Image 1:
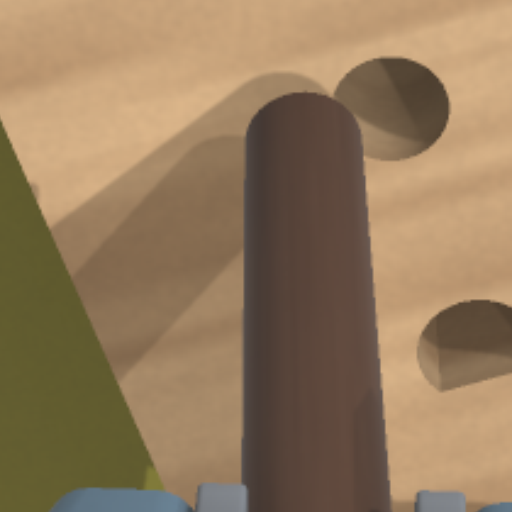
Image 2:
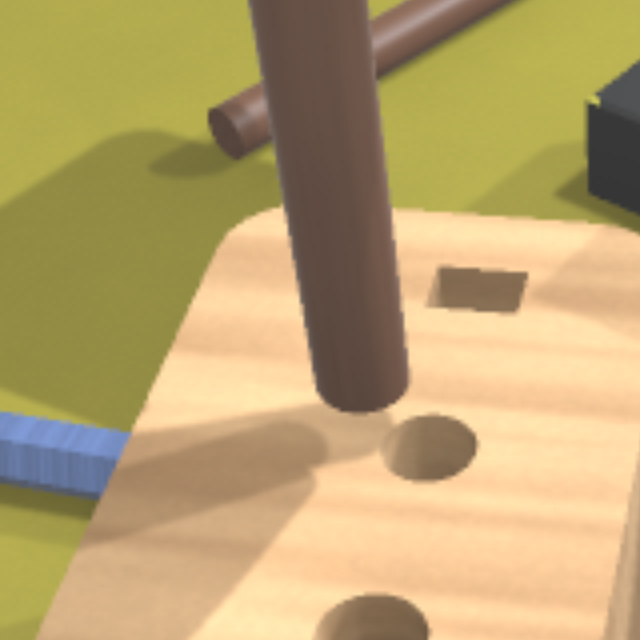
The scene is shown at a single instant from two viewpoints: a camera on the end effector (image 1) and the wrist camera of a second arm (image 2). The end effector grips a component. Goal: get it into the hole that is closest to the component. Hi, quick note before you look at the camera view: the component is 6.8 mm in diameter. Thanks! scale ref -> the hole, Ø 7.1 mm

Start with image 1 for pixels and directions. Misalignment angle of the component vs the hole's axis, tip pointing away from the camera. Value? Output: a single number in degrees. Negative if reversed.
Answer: -0.4
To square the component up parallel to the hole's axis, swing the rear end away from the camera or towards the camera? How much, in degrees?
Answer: 0.4° towards
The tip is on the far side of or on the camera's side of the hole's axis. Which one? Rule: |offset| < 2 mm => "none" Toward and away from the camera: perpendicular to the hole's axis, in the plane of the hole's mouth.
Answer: none
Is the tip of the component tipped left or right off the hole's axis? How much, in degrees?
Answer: 1.8° left
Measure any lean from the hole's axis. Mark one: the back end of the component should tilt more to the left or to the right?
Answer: left
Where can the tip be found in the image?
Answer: [303, 143]
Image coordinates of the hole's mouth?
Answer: [390, 109]
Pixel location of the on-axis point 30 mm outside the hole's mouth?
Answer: [402, 412]
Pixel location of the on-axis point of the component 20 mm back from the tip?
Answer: [310, 344]
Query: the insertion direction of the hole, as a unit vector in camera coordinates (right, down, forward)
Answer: [0.00, -0.42, 0.91]
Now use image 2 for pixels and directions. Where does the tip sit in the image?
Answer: [362, 380]
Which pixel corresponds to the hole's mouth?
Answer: [429, 447]
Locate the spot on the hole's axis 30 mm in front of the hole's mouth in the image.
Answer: [378, 67]
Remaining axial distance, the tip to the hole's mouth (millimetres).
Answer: 4.3 mm
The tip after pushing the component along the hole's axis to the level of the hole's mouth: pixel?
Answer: [370, 425]
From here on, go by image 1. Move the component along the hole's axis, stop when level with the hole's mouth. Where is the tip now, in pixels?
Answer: [304, 107]
